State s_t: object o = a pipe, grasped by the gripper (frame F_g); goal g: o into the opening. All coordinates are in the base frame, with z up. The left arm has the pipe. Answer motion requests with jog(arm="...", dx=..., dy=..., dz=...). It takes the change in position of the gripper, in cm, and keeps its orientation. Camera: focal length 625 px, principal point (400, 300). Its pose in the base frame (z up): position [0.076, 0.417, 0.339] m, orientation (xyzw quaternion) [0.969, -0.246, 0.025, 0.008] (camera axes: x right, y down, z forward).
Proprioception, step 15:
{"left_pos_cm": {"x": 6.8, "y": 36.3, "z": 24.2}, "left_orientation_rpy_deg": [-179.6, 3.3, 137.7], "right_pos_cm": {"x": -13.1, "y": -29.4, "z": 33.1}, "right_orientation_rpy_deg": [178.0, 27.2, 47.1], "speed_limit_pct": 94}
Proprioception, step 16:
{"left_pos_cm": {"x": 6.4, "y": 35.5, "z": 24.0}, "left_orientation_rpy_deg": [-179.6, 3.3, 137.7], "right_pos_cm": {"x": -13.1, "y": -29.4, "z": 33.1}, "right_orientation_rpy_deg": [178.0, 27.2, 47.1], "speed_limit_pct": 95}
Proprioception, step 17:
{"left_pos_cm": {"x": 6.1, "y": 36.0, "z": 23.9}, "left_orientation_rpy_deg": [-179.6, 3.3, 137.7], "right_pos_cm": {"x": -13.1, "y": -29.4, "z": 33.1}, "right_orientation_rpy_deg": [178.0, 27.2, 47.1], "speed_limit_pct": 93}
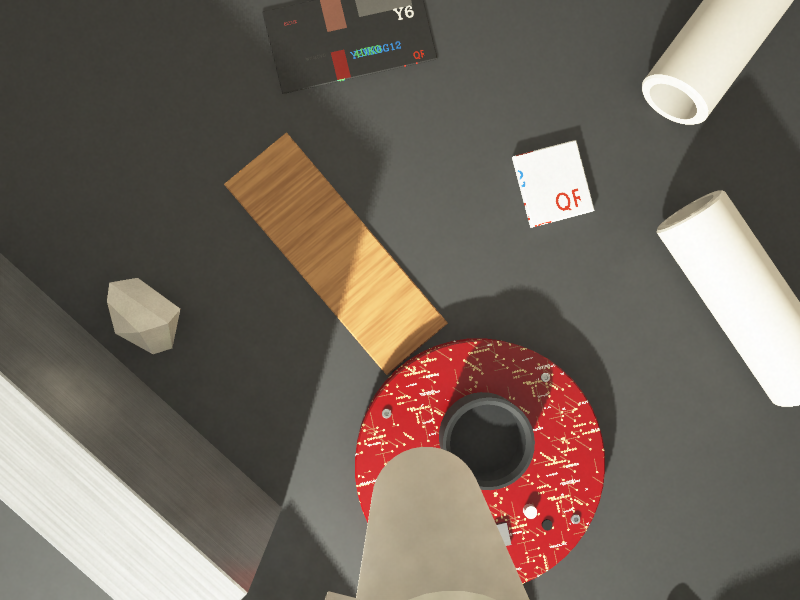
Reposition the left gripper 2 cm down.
jog(arm="left", dx=0.0, dy=0.0, dz=-2.0)
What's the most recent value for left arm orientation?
[-179.6, 3.3, 137.7]
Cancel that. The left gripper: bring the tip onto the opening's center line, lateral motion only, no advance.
jog(arm="left", dx=2.9, dy=-1.8, dz=0.0)
